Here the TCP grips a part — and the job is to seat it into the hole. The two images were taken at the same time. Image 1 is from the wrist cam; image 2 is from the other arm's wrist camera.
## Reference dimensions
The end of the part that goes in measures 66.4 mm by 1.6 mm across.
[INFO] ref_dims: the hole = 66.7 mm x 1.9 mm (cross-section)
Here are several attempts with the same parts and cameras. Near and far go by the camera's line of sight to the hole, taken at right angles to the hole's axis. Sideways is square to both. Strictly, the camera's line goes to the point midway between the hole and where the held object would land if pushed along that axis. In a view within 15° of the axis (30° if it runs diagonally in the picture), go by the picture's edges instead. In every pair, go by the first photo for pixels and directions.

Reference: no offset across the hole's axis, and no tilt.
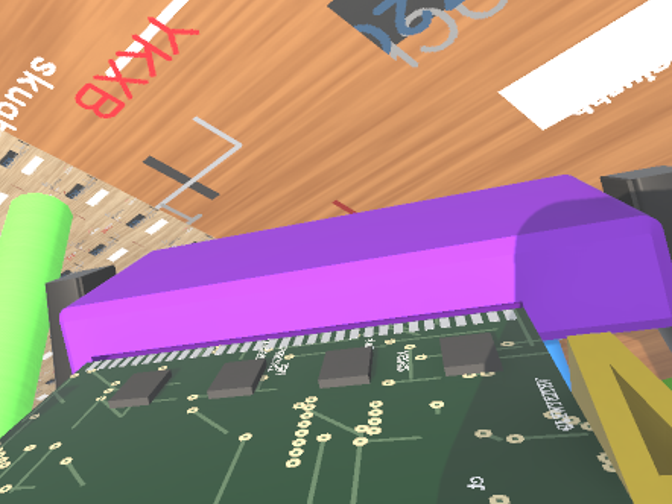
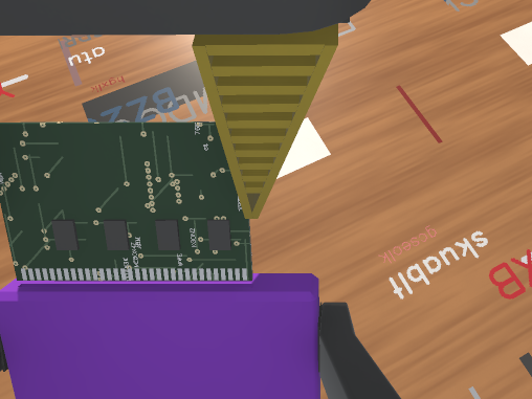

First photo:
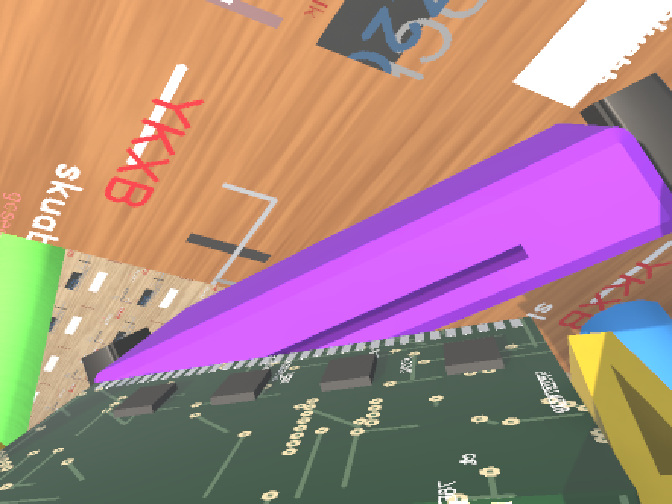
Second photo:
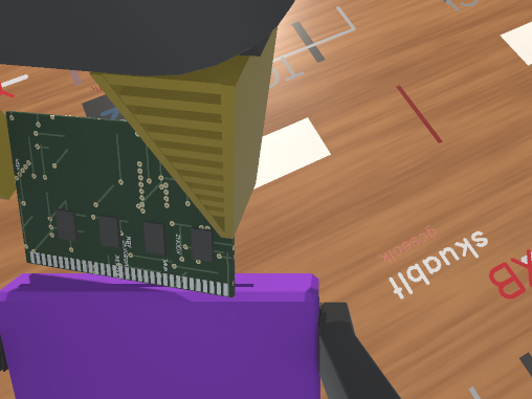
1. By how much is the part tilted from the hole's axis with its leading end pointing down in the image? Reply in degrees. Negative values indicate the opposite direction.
3
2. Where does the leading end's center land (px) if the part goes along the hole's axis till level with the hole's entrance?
(291, 353)
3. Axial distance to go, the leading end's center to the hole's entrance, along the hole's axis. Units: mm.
2 mm

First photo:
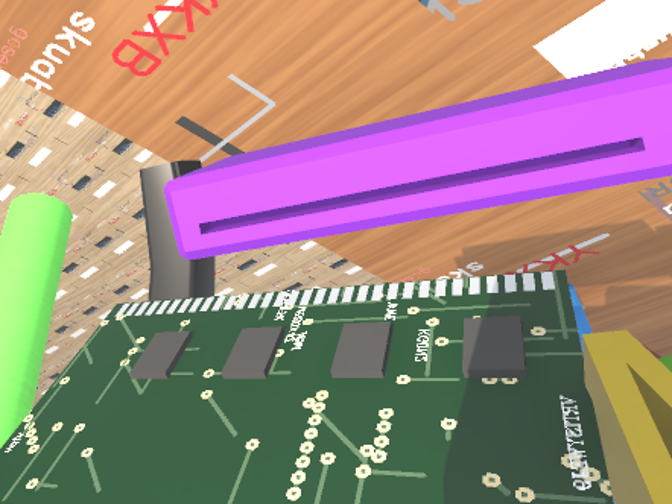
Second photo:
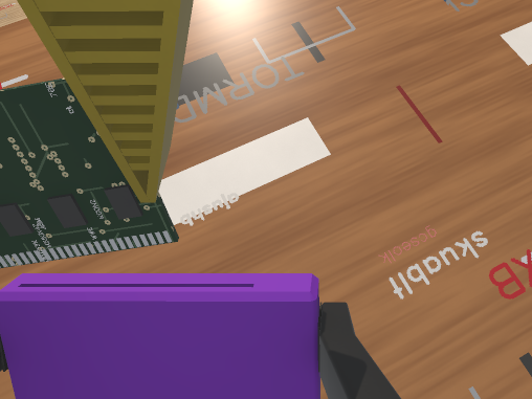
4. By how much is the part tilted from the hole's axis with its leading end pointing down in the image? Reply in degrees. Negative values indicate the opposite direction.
-18
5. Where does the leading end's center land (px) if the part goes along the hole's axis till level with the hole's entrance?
(315, 269)
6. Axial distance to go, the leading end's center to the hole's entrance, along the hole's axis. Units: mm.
13 mm

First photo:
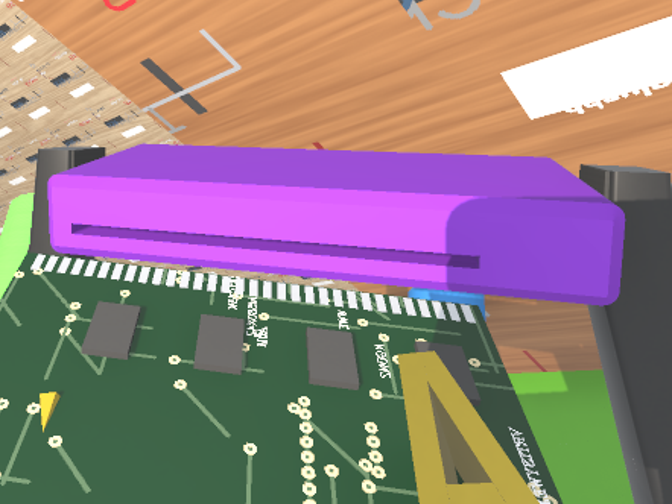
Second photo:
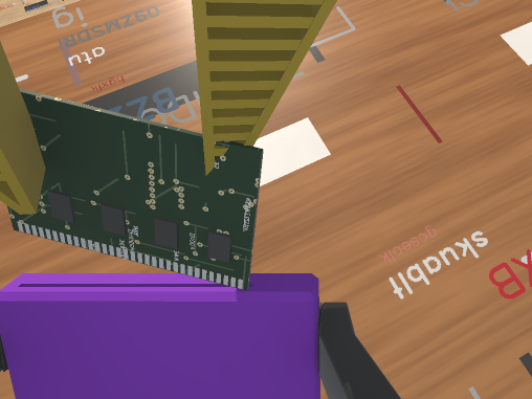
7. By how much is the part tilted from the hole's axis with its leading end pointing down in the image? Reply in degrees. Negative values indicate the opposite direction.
-18
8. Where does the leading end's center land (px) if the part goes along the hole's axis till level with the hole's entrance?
(259, 261)
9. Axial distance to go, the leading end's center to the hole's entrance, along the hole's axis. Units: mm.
10 mm

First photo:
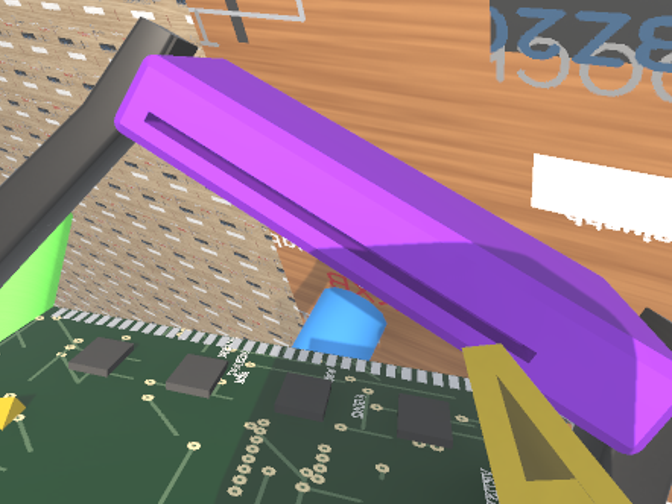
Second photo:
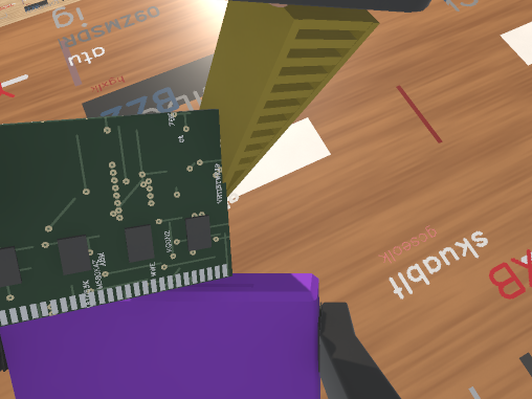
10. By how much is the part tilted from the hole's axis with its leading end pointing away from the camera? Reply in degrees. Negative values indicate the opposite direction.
0
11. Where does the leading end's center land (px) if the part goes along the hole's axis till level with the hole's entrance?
(253, 328)
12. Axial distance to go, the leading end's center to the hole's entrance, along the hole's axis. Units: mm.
6 mm
